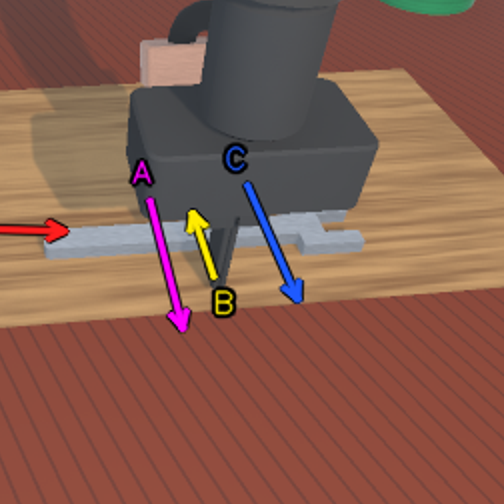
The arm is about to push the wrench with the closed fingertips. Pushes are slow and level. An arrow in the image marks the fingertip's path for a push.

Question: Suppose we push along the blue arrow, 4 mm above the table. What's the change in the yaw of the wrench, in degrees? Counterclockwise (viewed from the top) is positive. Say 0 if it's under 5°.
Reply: -36
